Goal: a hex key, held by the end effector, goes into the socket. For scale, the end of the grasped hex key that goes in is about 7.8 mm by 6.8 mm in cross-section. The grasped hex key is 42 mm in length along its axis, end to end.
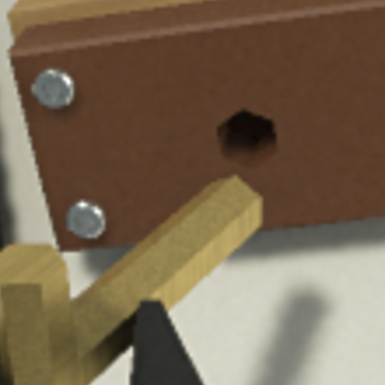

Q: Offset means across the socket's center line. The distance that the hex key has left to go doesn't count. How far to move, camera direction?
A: 1 mm toward the camera.

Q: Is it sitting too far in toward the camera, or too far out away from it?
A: Too far out away from it

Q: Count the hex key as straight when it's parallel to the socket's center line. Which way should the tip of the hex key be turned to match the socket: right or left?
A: Left

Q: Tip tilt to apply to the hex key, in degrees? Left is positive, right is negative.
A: +24°

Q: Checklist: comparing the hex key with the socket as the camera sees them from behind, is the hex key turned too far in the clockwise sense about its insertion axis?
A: Yes

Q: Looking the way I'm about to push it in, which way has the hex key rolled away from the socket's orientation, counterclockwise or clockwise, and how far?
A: Clockwise, 10°.

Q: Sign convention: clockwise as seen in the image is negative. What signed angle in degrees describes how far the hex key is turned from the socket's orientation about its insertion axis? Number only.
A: -10

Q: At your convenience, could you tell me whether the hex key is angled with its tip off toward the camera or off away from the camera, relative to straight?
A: Toward

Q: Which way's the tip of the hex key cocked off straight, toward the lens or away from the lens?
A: Toward

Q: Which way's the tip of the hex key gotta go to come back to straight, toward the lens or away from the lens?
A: Away
